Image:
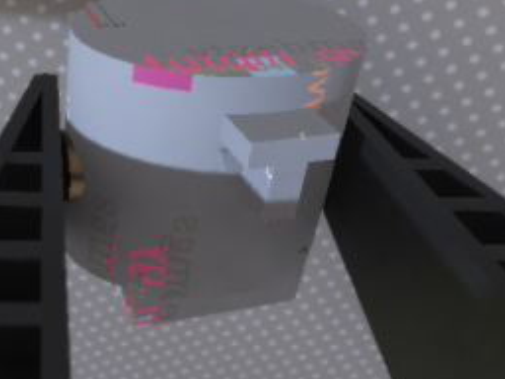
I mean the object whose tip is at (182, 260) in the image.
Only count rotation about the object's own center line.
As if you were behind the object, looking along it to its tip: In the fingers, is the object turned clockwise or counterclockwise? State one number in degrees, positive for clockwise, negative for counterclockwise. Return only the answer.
-13

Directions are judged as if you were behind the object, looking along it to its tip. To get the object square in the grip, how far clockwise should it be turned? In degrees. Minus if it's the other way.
13

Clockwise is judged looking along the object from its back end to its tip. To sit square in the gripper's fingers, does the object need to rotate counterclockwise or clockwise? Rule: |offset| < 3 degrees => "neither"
clockwise

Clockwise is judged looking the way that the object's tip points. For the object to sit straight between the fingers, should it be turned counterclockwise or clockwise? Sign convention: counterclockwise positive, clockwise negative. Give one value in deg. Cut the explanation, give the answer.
-13
